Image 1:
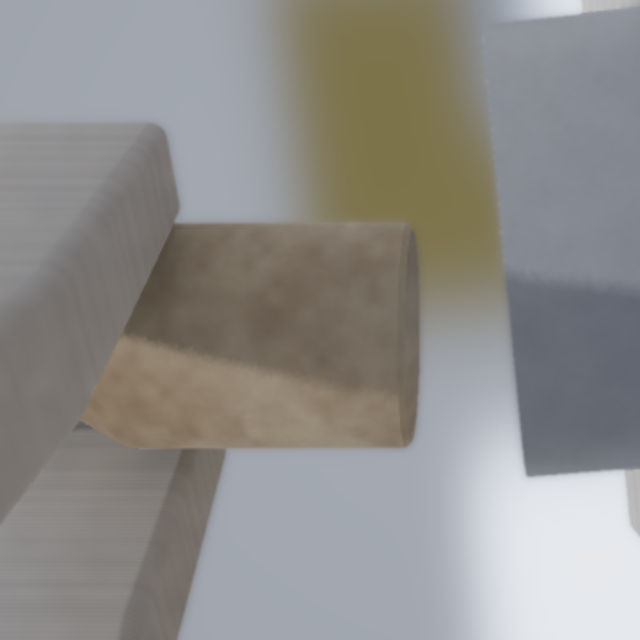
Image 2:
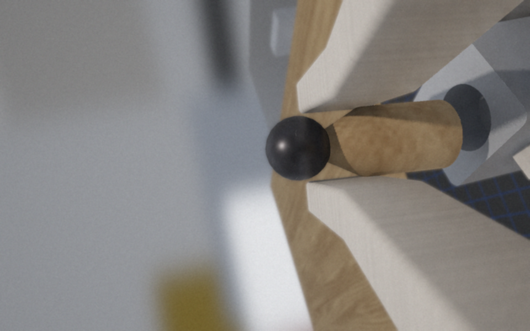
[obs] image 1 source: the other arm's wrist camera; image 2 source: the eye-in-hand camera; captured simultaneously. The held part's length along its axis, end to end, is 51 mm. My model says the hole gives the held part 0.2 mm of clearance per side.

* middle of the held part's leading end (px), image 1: (413, 335)
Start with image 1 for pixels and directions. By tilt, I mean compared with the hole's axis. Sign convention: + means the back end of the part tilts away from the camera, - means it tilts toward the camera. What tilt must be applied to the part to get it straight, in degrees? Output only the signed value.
+4
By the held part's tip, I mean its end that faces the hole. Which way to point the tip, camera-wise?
Toward the camera.
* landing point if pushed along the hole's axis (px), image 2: (469, 127)
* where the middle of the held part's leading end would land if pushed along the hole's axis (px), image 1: (521, 325)
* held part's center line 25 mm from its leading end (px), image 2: (357, 142)
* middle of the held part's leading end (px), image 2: (439, 134)
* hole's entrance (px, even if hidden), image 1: (517, 288)
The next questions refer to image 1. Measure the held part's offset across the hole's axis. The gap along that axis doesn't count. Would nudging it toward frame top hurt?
No
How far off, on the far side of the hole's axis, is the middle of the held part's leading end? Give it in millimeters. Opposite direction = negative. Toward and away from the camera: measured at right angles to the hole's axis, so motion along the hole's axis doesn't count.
0
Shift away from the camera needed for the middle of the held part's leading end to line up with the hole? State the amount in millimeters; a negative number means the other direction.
0
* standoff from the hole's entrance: 10 mm
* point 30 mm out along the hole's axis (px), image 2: (369, 139)
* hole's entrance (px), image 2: (463, 118)
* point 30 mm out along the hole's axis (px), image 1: (182, 319)
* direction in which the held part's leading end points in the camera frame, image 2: [0.99, -0.10, 0.13]
